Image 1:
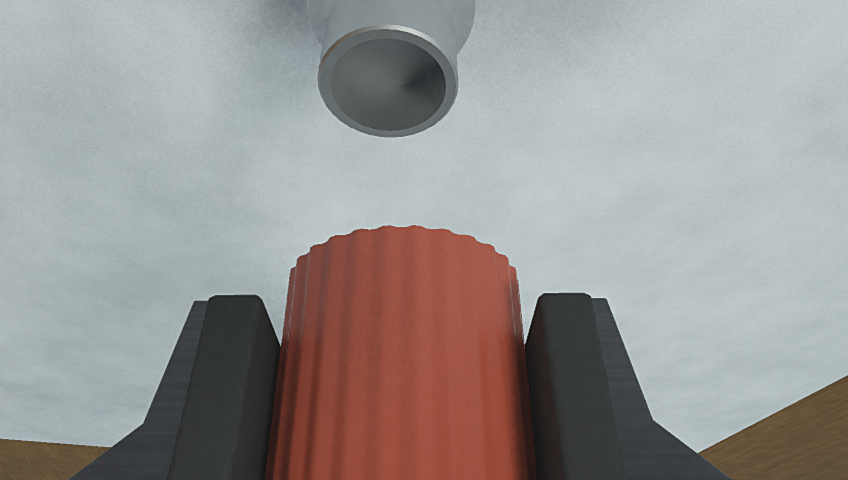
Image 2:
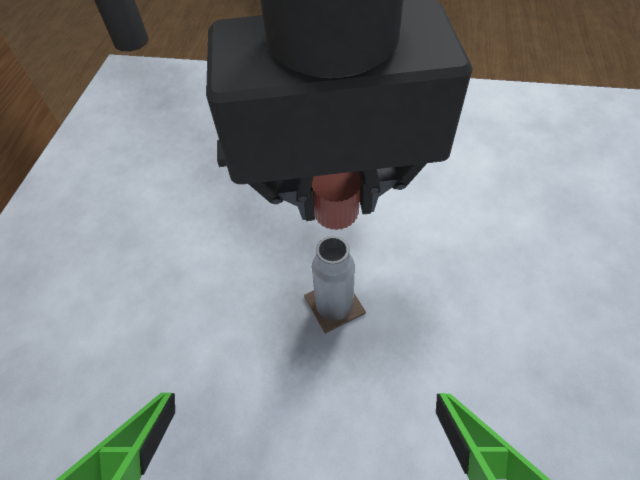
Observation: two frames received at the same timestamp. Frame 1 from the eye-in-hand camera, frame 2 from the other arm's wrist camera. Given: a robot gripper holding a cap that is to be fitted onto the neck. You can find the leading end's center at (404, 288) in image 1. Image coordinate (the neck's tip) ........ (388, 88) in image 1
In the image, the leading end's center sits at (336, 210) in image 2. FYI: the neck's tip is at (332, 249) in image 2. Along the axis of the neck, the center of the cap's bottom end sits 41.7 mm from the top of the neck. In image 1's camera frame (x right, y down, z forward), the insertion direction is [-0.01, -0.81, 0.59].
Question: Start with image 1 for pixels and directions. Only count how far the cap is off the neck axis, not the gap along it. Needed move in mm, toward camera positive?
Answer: -2 mm
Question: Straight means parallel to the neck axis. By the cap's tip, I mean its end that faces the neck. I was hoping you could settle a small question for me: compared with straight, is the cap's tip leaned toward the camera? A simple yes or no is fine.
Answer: Yes
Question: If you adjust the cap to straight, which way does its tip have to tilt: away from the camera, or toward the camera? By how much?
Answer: Away from the camera, 4 degrees
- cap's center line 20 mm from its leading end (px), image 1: (402, 446)
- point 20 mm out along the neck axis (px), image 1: (384, 174)
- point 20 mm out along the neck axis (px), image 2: (332, 233)
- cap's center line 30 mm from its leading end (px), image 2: (336, 181)
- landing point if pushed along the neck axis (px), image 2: (336, 246)
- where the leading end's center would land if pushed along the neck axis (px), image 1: (407, 78)
